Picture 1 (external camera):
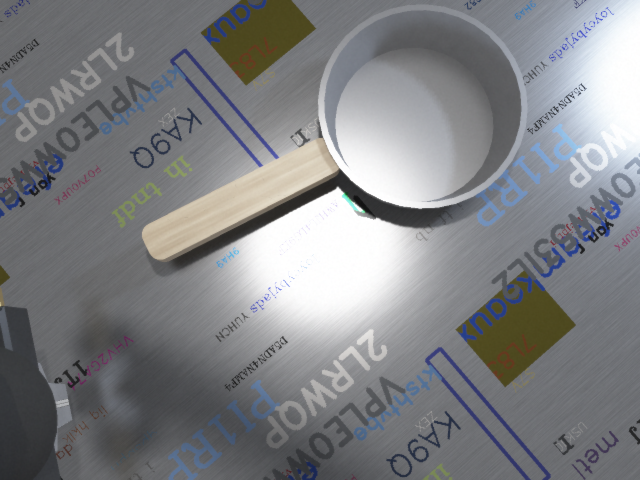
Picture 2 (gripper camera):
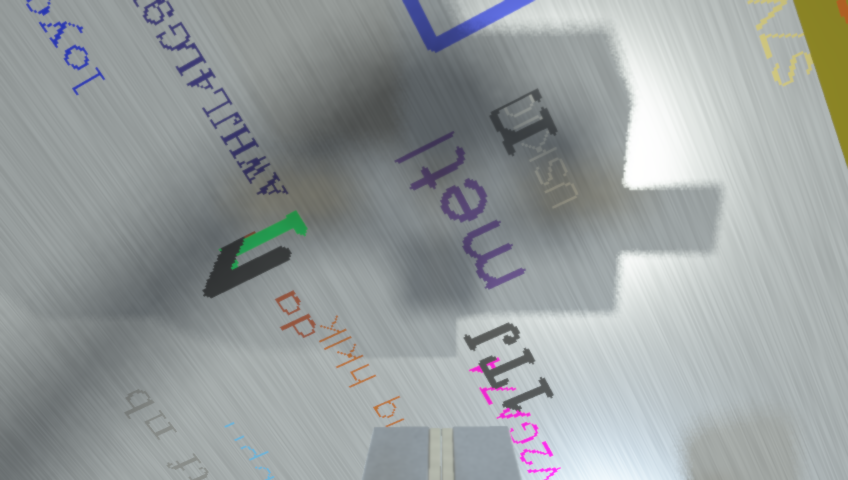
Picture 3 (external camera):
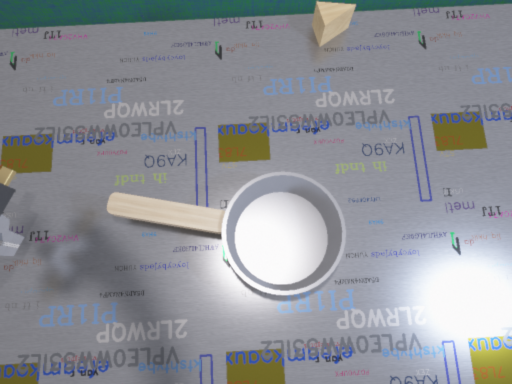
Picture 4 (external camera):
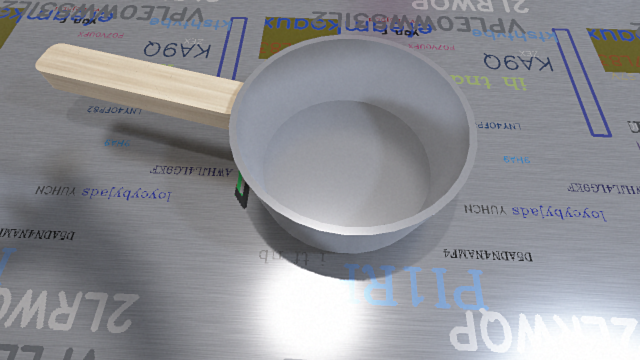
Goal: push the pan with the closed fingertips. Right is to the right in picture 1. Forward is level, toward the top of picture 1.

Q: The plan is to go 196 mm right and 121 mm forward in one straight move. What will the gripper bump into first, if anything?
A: The pan
